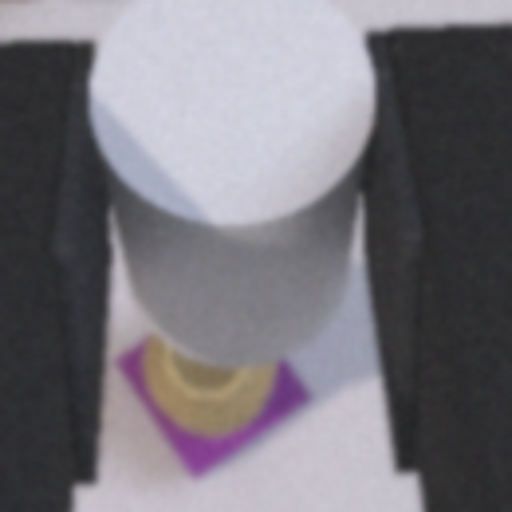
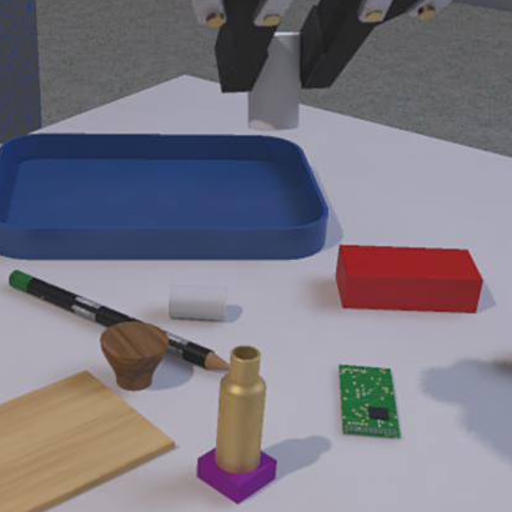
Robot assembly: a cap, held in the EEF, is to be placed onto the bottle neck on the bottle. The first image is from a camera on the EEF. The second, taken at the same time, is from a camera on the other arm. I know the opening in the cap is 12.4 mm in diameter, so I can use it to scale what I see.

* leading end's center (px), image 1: [238, 261]
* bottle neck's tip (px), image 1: [208, 355]
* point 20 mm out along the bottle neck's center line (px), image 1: [205, 341]
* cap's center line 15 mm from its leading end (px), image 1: [235, 180]
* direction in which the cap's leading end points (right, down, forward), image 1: [0.02, 0.40, 0.92]
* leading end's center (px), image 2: [273, 127]
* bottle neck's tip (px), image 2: [245, 353]
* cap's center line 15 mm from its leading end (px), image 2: [273, 77]
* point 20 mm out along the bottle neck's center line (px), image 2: [249, 304]
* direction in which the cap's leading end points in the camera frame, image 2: [0.03, 0.94, 0.34]
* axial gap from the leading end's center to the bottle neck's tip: 83.9 mm
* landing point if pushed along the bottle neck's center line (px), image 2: [254, 351]
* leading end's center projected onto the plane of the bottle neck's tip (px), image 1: [236, 350]
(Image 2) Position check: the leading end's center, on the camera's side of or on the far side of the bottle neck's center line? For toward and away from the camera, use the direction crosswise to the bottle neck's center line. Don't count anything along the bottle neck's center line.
far side
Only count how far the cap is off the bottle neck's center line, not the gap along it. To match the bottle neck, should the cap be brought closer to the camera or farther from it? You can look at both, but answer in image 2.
Closer
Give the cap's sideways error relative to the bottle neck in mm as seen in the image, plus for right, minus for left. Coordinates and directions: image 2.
+3.1 mm
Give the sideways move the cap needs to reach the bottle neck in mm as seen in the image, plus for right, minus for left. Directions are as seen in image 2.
-3.1 mm
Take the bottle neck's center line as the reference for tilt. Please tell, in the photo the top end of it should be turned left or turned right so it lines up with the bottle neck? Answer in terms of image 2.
right
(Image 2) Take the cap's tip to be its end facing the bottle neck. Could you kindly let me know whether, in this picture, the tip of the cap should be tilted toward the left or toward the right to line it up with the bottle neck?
The tip should be tilted toward the left.
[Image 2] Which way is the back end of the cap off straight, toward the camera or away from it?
Away from the camera, by 12°.
